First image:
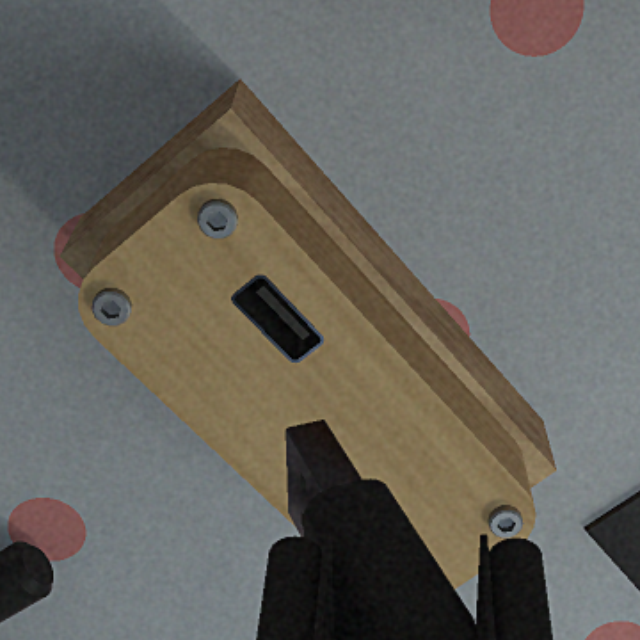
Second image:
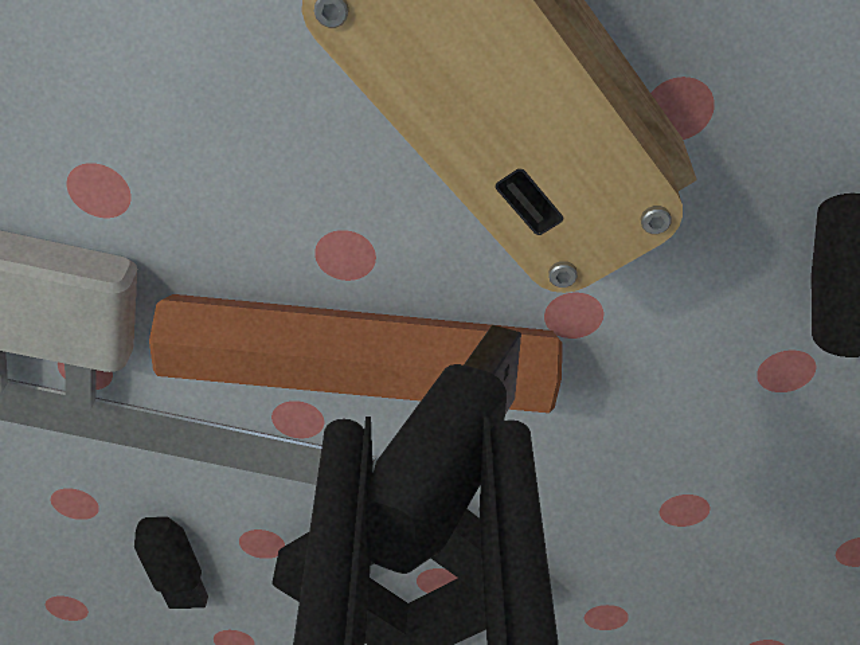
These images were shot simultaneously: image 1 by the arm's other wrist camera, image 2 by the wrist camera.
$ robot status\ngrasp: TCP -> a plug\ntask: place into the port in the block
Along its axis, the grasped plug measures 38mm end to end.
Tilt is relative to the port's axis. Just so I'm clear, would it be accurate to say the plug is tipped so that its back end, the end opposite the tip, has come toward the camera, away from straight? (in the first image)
No

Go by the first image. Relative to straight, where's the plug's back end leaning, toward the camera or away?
It's leaning away from the camera.

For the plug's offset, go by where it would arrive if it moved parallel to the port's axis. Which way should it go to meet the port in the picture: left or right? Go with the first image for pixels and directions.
Left

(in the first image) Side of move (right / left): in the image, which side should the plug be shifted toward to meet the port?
Left

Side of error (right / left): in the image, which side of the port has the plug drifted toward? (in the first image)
Right

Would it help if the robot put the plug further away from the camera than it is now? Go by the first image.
Yes

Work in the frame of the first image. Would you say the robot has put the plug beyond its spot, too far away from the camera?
No

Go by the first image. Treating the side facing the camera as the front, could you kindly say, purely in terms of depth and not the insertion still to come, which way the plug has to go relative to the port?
Toward the back

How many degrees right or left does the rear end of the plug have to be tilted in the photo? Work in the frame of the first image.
22° left.

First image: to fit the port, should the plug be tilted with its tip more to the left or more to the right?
right

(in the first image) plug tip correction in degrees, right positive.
22

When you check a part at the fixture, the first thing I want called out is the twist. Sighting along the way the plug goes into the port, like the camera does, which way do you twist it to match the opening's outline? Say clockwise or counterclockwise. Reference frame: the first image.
counterclockwise

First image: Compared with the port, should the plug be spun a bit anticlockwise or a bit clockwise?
anticlockwise
